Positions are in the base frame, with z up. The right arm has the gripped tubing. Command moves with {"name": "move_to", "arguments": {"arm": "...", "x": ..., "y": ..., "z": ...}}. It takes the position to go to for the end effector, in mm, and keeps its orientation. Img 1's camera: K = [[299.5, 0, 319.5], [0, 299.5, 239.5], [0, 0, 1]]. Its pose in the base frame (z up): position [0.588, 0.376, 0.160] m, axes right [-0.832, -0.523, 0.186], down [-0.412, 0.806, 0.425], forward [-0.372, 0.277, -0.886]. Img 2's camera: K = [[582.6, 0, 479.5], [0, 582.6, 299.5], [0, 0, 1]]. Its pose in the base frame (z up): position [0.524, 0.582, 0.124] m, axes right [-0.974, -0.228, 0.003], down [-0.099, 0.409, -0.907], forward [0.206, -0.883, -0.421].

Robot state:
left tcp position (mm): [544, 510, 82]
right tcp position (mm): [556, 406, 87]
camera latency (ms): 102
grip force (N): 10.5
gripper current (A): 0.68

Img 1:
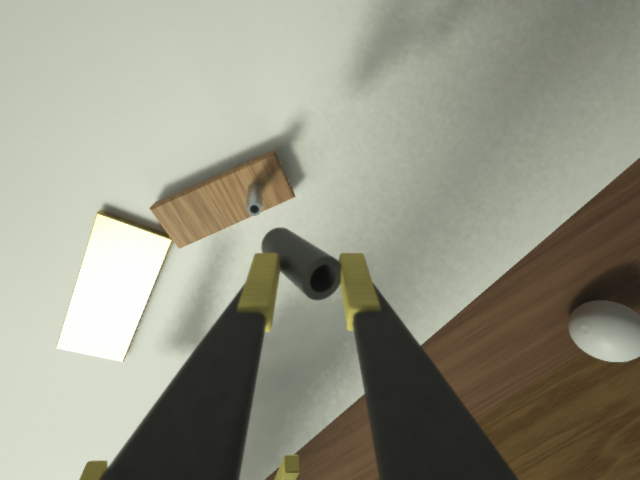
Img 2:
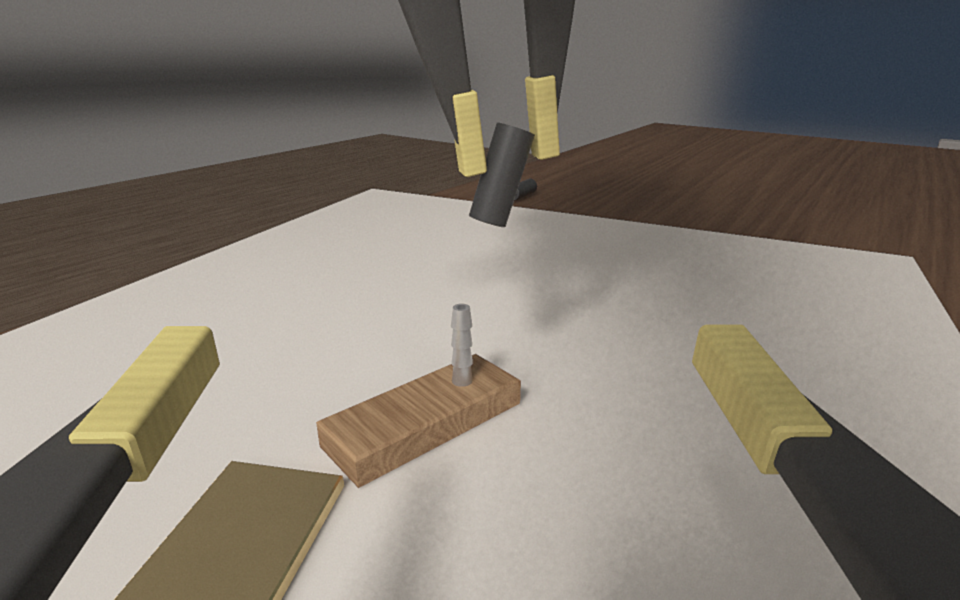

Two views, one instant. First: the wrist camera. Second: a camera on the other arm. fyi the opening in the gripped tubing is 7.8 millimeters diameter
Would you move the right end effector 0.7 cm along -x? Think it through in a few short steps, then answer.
Now at [556, 406, 87]
Move by [-7, 0, 0]
x: 556 - 7 = 549
y: 406 + 0 = 406
z: 87 + 0 = 87
Answer: {"name": "move_to", "arguments": {"arm": "right", "x": 549, "y": 406, "z": 87}}
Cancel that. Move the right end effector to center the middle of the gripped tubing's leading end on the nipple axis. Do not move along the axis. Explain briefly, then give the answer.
Now at [556, 406, 87]
Move by [8, 2, 0]
x: 556 + 8 = 564
y: 406 + 2 = 408
z: 87 + 0 = 87
Answer: {"name": "move_to", "arguments": {"arm": "right", "x": 564, "y": 408, "z": 87}}
